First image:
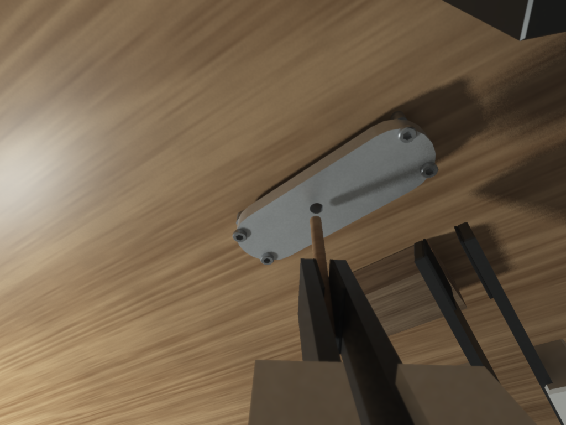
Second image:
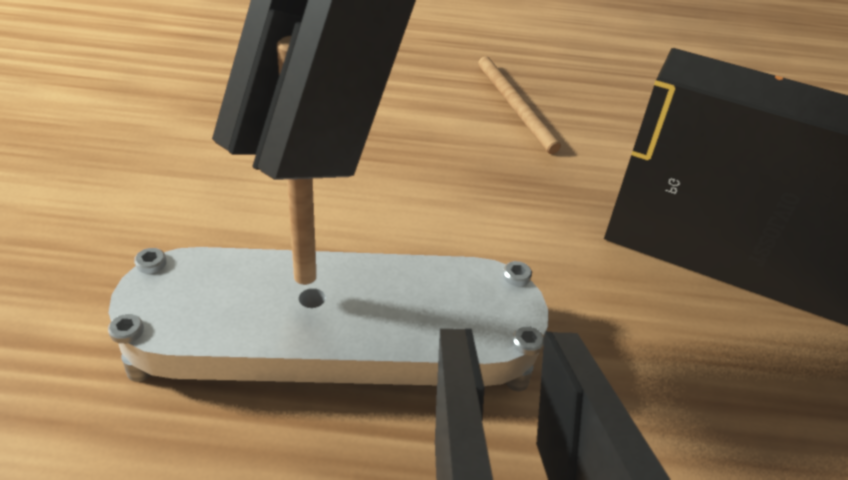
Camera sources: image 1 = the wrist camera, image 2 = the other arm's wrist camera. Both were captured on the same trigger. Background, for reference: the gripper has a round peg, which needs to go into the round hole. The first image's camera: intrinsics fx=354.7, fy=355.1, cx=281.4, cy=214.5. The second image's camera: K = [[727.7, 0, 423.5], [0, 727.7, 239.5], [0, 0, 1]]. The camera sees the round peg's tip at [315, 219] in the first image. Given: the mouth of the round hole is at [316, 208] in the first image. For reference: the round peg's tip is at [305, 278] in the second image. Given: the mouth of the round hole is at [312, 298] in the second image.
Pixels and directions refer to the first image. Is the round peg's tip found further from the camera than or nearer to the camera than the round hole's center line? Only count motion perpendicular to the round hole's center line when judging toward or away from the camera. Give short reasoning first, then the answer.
The first image: leading end at [315, 219], round hole at [316, 208]
The second image: leading end at [305, 278], round hole at [312, 298]
Let g be the gap along the axis, d the offset away from the first image's camera, and s the offset to the right in the first image
s ≈ -0.9 mm
In the first image it looks 4.3 mm out along the axis: 0.63 g + 0.77 d = 4.3
In the second image it looks 4.1 mm out along the axis: 0.67 g - 0.59 d - 0.45 s = 4.1
Solving: g = 6.1 mm, d = 0.6 mm
So: further
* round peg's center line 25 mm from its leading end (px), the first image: [320, 266]
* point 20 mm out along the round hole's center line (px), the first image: [320, 242]
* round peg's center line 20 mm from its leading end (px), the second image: [301, 202]
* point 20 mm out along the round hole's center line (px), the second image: [308, 226]
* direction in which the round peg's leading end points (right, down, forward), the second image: [-0.07, 0.73, 0.68]
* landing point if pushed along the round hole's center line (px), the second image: [306, 298]
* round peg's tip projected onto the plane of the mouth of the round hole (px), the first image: [314, 209]
